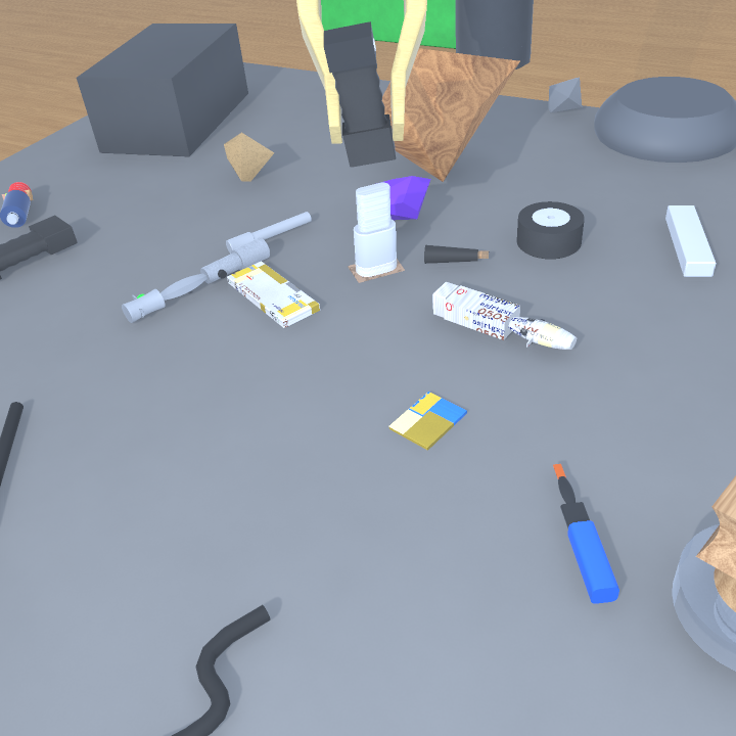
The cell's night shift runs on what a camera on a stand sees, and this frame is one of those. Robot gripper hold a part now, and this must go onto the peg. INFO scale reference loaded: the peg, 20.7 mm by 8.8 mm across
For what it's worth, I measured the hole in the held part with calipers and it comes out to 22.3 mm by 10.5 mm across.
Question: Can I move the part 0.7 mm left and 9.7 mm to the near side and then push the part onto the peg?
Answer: No. That move goes the wrong way. Swing the part's back end 8° right and 3° to the far side, pivoting on its leading end. Roll it 20° counterclockwise, as seen from its back end. Shift the part 0.7 mm left and 9.7 mm to the far side. Then push it straight on.
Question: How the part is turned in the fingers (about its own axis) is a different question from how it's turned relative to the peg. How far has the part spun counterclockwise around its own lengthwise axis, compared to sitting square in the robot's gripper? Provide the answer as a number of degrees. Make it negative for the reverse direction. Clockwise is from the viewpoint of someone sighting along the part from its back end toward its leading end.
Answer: 0
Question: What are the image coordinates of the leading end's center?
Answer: (372, 156)
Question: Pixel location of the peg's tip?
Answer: (372, 188)
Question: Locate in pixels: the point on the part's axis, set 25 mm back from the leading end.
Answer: (364, 116)
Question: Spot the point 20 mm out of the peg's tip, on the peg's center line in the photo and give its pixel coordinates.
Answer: (371, 157)
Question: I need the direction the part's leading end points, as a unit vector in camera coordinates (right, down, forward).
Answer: [0.18, 0.67, 0.72]
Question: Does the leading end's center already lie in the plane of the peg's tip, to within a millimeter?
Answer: No
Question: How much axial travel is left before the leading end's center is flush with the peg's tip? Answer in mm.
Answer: 26.0 mm
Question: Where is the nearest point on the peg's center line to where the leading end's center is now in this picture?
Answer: (370, 148)
